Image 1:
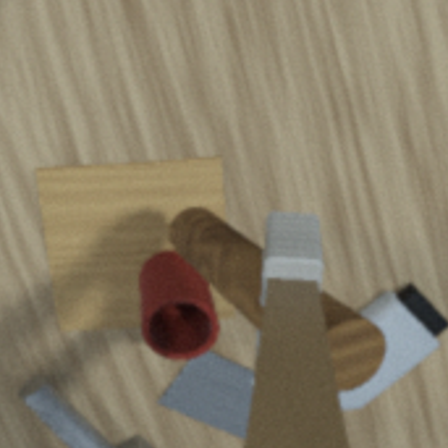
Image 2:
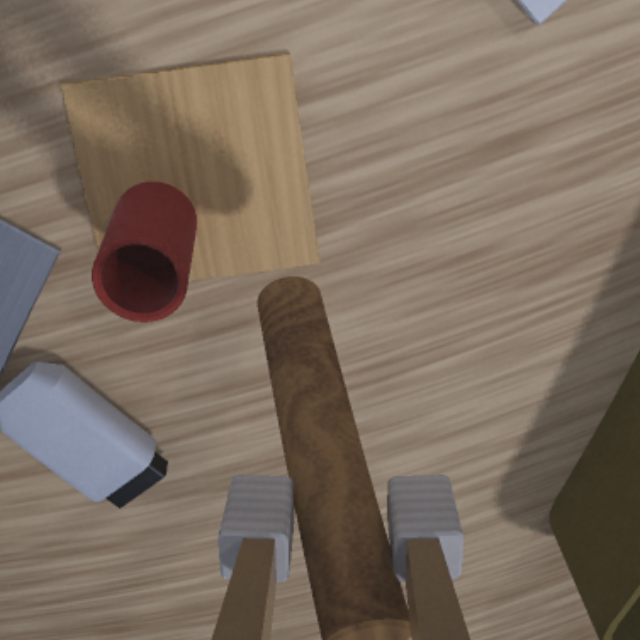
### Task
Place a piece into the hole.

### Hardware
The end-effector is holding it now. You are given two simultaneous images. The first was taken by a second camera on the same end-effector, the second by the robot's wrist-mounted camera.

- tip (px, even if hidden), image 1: (193, 231)
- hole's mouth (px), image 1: (180, 330)
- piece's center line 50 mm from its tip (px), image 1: (278, 301)
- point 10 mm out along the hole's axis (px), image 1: (183, 348)
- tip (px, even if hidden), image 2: (288, 298)
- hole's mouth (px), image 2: (139, 281)
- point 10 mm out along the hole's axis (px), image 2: (132, 305)
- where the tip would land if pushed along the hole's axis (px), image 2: (288, 288)
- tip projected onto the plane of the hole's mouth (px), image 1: (192, 224)
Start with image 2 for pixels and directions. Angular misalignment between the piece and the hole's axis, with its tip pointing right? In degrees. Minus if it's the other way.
-8
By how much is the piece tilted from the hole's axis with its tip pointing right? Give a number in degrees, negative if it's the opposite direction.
-8
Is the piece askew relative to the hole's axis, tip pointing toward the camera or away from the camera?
toward
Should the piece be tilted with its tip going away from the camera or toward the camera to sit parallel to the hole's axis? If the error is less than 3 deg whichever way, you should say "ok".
away
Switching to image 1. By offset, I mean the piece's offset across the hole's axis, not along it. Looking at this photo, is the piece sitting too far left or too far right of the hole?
It's sitting too far right.
